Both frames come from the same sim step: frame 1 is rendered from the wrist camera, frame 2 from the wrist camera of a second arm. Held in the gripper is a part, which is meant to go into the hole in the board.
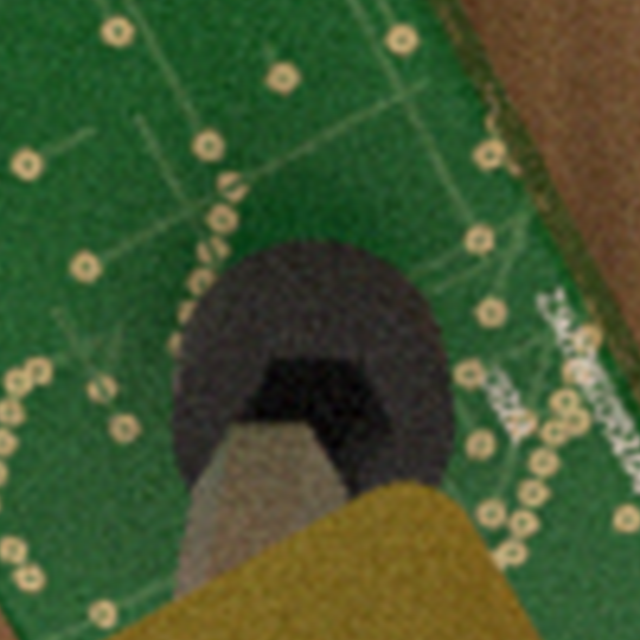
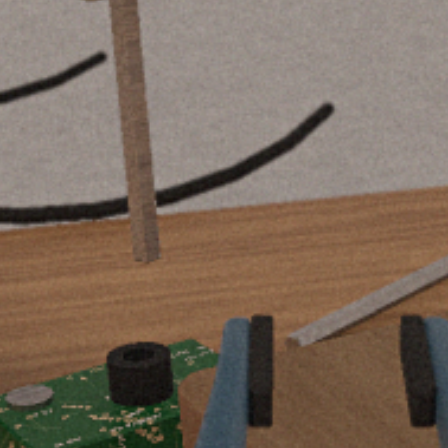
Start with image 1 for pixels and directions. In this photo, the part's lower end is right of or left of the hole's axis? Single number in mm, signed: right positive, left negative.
-1.6
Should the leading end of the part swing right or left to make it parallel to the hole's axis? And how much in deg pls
Left, 3°
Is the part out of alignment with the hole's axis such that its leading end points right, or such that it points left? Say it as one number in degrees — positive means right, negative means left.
3
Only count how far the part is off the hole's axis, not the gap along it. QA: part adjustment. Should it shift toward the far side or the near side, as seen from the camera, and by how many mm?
Far side, 2.9 mm
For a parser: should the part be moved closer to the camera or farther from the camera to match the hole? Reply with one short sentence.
It should be moved farther from the camera.
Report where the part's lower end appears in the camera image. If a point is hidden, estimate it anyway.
(270, 487)
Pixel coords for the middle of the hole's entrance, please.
(313, 426)
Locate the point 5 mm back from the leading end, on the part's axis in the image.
(263, 536)
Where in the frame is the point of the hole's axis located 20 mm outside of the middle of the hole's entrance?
(321, 611)
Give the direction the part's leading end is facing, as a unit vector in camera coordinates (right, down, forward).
[0.12, -0.41, 0.91]
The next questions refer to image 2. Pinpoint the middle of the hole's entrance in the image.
(138, 354)
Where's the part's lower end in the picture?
(147, 258)
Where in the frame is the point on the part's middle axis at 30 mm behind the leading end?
(130, 77)
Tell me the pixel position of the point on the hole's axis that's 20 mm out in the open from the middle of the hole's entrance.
(127, 240)
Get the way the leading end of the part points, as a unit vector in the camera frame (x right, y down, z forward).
[0.06, 0.96, 0.28]
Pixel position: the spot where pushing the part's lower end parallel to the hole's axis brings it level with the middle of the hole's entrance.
(155, 349)
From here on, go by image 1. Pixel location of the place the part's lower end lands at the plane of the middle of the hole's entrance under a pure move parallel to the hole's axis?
(268, 351)
